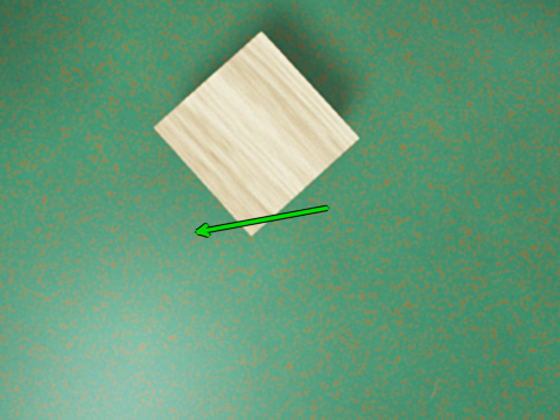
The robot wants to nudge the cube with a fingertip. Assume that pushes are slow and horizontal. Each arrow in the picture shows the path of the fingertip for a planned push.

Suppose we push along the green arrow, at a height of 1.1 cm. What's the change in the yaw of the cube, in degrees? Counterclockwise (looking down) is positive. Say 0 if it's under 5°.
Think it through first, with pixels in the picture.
The push goes from (326, 208) to (198, 231).
In the picture, it goes mostly left.
The center of mass is at (252, 139). Projected to the push's height, it's at (250, 143).
The push's line passes below the center of mass.
Pushing left, below the center of mass, turns it clockwise.
Answer: -28
